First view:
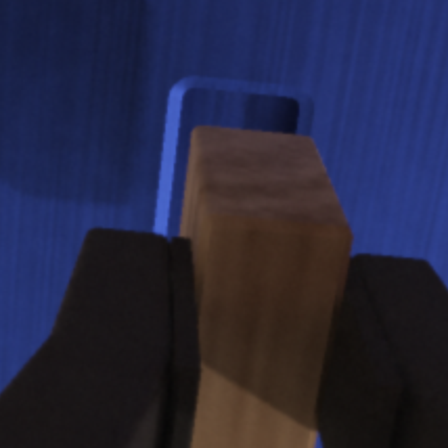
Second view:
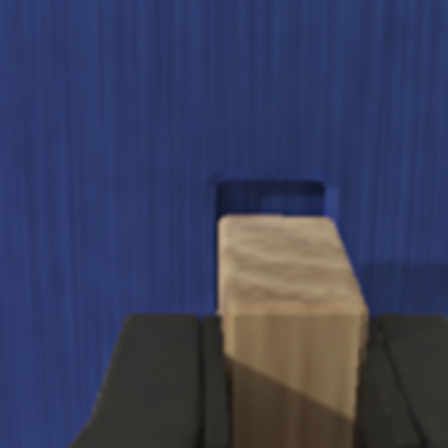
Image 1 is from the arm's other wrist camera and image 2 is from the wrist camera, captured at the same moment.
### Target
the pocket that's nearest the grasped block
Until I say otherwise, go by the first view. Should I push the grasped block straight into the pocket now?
Yes. It's lined up and straight, so guide it straight in.
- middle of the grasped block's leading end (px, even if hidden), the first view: [238, 237]
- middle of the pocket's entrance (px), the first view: [228, 198]
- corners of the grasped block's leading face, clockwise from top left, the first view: [199, 130], [306, 141], [274, 335], [174, 326]
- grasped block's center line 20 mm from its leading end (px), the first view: [249, 300]
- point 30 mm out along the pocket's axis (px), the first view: [243, 281]
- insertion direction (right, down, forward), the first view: [0.00, -0.40, 0.92]
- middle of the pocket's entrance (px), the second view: [269, 279]
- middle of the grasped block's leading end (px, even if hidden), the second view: [273, 316]
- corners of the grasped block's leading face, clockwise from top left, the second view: [226, 221], [326, 222], [317, 405], [223, 405]
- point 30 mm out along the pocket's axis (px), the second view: [283, 359]
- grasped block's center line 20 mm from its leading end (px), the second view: [284, 377]
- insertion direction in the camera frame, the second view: [0.00, -0.41, 0.91]
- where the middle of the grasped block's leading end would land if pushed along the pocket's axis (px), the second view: [267, 279]
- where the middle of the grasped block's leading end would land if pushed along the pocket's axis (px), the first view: [231, 198]
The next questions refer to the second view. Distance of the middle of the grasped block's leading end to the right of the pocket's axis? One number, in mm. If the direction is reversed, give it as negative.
-0.3
